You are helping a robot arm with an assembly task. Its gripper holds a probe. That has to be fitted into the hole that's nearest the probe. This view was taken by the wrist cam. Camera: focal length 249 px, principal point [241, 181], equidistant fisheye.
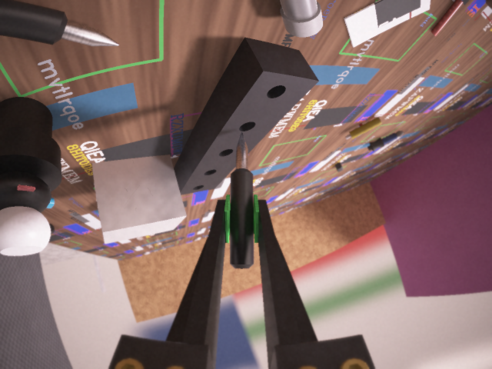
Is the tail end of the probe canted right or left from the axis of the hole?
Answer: Left
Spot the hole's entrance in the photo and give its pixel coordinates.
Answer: [247, 126]
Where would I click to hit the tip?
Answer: [241, 132]
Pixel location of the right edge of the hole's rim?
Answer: [255, 123]
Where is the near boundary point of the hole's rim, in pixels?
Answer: [245, 122]
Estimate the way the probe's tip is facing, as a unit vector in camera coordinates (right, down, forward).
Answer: [0.00, -0.96, 0.27]
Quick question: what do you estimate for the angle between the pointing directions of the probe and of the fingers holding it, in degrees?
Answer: 53
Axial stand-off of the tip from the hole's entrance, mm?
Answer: 2.1 mm
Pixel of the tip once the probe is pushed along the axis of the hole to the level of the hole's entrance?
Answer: [240, 129]
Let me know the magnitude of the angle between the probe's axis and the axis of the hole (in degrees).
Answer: 19
